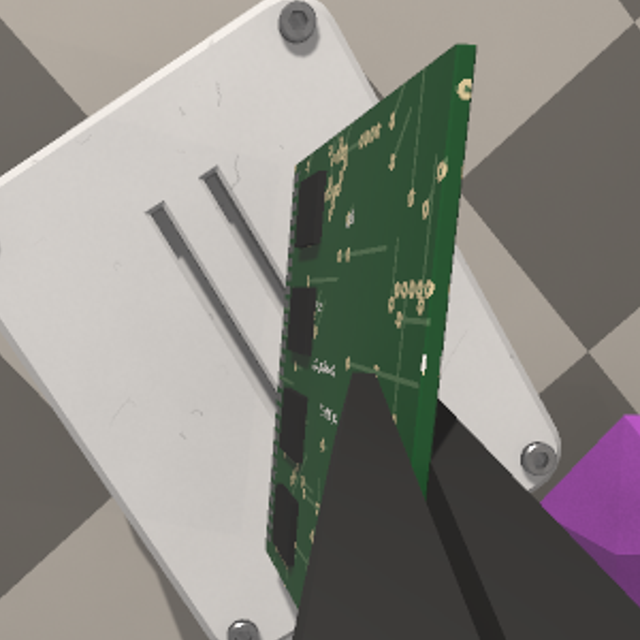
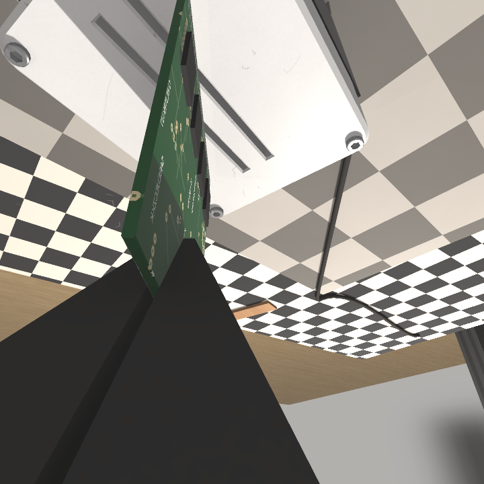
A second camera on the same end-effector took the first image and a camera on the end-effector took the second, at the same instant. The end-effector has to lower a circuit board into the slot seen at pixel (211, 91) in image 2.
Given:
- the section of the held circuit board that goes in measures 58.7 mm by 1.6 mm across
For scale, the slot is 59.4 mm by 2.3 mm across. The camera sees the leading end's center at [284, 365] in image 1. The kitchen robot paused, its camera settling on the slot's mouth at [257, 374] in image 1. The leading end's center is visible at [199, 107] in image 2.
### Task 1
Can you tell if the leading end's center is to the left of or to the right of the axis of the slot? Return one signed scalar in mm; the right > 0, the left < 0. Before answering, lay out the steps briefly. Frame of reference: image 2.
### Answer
Leading end at [199, 107], slot at [211, 91]
Gap along the axis ≈ 4.1 mm
Pushed straight in, it lands at [199, 98]
Its miss has a component of 11.7 px to the left
Scale that way ≈ 3.64 px/mm
Offset = 11.7 / 3.64 = 3.2 mm
So: -3.2
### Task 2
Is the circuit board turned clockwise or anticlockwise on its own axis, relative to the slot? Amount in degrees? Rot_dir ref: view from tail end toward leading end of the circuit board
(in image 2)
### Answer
36° clockwise
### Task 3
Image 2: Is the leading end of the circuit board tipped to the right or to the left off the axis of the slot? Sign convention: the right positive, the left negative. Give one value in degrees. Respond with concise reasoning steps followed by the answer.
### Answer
Leading end at [199, 107]
30 mm back along its center line: [189, 191]
If it were straight, that would be at [193, 189]
The difference has a component of 4.9 px to the left
At about 4.47 px/mm, that's 4.9 / 4.47 = 1.1 mm
Its tail end leans asin(1.1 / 30) = 2° that way, so its leading end points to the right
So: 2
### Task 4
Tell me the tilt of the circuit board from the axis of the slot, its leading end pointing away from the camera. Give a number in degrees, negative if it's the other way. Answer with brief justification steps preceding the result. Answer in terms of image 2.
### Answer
If it were straight, the circuit board would be seen about 35° from end-on
It's seen about 37° from end-on
Its tail end leans 37 - 35 = 2° further from the camera, so its leading end points nearer to the camera
So: -2
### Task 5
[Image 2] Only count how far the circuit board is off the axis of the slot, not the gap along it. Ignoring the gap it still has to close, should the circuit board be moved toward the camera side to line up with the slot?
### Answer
Yes
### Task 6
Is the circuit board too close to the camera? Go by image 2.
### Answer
No.
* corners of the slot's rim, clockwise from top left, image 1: [151, 216], [163, 207], [355, 519], [343, 526]
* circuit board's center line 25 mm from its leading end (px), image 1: [321, 382]
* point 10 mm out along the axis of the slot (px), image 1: [265, 382]
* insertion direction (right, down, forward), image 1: [-0.04, -0.21, 0.98]
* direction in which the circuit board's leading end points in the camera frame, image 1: [-0.08, -0.18, 0.98]
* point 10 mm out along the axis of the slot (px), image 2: [211, 114]
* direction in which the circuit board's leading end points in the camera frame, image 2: [0.01, -0.84, 0.54]
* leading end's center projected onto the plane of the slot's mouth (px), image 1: [280, 362]
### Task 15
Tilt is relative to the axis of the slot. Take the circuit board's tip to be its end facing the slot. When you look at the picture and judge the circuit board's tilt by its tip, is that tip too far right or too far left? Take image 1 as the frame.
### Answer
The tip is too far left.
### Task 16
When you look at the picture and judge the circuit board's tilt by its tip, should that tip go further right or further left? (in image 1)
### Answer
The tip should go further right.
